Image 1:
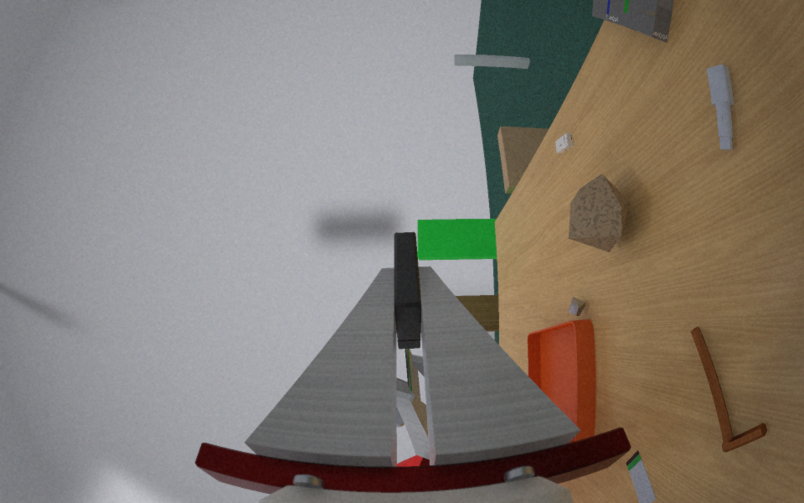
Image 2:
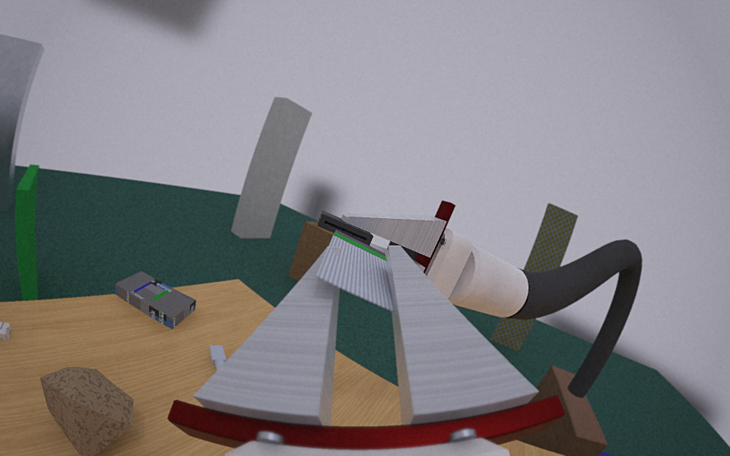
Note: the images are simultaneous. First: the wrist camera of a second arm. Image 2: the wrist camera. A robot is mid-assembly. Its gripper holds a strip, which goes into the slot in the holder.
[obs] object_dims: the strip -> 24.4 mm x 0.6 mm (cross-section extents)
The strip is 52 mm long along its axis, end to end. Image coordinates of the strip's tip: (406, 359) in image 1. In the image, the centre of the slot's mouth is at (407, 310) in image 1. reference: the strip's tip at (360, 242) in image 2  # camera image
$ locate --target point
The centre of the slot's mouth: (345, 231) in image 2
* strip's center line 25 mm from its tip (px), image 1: (413, 376)
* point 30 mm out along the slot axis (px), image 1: (409, 350)
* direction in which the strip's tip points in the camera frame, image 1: [-0.16, -0.65, -0.74]
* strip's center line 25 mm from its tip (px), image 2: (359, 261)
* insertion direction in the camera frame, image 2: [-0.14, -0.14, 0.98]
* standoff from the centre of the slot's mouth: 31.0 mm
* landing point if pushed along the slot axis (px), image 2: (353, 231)
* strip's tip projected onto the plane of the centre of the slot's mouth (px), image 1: (404, 319)

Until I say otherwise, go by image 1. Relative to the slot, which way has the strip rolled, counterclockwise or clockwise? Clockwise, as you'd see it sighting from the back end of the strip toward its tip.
clockwise

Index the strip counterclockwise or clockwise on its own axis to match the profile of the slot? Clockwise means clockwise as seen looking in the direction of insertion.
counterclockwise

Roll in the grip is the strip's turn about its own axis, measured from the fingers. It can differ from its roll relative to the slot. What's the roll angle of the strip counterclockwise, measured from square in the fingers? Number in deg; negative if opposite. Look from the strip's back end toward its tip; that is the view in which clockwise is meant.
-27.8

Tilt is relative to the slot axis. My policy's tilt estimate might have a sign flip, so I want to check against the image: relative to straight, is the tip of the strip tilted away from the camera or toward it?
The tip is tilted toward the camera.

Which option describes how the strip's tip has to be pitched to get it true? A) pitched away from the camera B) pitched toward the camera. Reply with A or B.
A

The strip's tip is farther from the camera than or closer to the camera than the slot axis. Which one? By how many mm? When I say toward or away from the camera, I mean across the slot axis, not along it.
3.9 mm closer

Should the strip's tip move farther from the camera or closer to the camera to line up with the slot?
farther

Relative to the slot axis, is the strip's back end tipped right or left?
right

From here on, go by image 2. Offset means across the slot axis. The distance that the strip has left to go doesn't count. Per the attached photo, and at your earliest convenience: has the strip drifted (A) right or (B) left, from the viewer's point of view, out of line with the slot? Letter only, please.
A

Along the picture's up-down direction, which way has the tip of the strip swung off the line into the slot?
Upward
